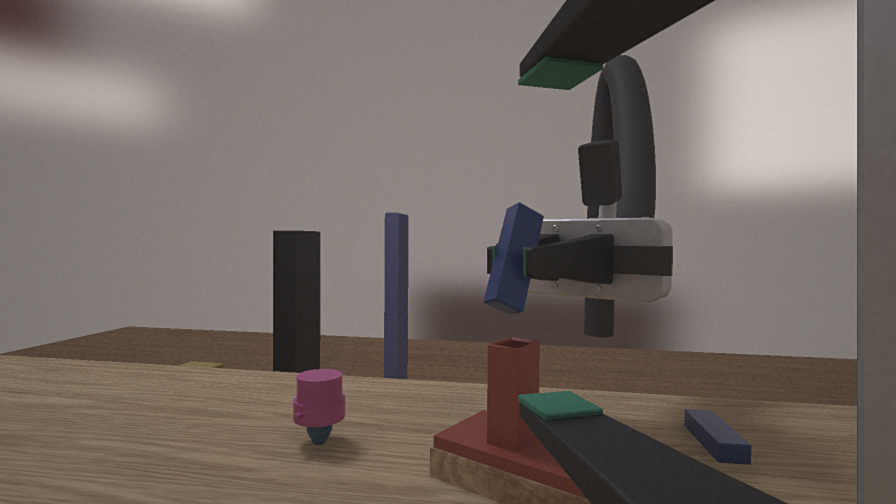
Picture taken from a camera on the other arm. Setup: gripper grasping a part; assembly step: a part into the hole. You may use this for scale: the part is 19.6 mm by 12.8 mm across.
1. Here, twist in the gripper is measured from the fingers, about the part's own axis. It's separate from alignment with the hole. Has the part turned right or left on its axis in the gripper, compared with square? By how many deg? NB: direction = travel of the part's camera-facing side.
left, 28 degrees

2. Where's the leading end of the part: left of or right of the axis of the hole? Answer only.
left

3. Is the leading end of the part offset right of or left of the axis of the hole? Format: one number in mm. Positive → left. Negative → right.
6.7

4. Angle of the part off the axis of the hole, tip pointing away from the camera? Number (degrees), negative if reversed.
-27

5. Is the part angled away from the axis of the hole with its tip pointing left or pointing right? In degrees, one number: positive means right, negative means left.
-12

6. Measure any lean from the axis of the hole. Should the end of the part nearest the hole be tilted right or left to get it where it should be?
right

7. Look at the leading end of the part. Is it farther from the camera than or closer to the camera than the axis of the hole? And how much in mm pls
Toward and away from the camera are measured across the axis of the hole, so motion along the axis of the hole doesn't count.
Unclear from this view: somewhere between 15.0 mm closer and 3.0 mm closer. A closer look or another angle would help.

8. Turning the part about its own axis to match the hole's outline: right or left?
right
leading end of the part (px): (502, 308)
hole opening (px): (514, 342)
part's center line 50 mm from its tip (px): (520, 231)
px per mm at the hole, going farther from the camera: 0.4

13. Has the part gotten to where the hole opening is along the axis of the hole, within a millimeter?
no
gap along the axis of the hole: 20.9 mm
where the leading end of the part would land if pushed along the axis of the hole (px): (502, 344)
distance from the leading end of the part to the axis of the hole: 9.5 mm
